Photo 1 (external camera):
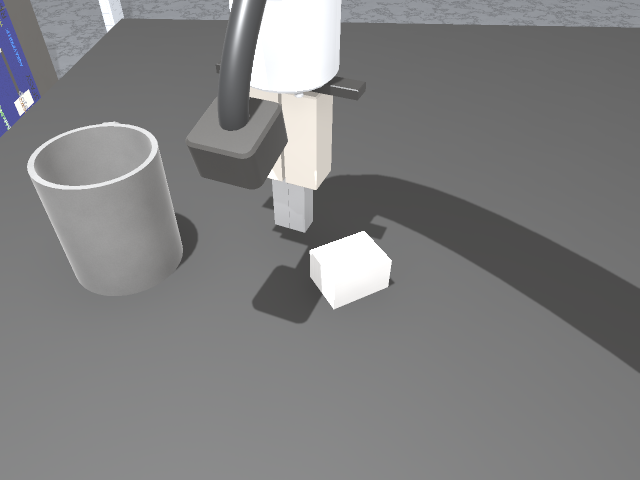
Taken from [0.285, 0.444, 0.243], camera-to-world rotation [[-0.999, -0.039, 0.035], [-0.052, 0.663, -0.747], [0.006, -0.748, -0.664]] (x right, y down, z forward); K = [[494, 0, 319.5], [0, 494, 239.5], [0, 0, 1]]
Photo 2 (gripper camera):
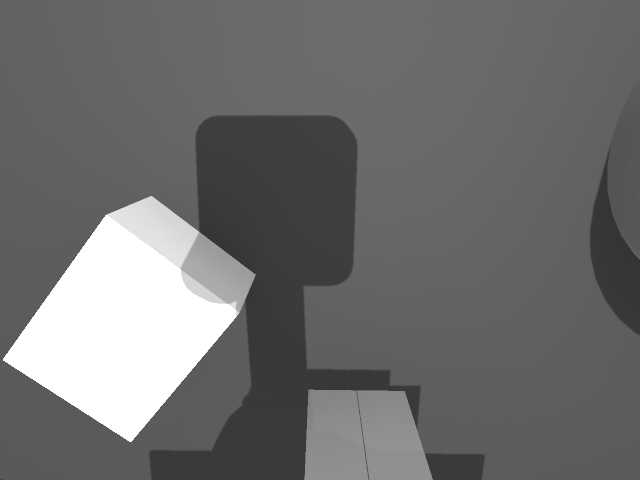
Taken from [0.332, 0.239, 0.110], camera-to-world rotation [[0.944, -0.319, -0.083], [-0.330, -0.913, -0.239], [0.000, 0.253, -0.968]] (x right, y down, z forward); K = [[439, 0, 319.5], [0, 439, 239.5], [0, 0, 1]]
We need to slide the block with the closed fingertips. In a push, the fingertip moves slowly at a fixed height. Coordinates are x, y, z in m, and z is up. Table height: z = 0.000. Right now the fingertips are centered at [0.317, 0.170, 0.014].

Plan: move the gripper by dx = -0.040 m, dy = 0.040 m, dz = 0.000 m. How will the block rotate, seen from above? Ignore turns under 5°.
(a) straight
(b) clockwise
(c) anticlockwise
a
